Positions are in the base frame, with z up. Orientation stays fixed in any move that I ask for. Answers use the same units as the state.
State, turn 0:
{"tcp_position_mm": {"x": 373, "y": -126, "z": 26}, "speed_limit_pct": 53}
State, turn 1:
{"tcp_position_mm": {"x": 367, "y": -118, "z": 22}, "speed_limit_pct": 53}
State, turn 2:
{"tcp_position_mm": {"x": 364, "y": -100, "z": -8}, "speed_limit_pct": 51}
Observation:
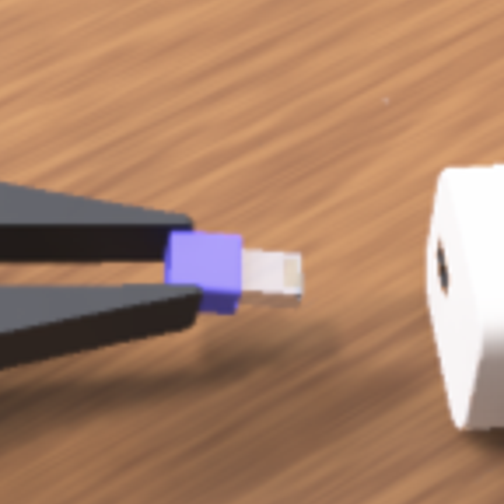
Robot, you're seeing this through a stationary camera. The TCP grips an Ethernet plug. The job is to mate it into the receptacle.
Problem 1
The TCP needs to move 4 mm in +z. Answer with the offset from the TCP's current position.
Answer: {"x": 0, "y": 0, "z": 4}
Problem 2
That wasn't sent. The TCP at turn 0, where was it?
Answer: {"x": 373, "y": -126, "z": 26}
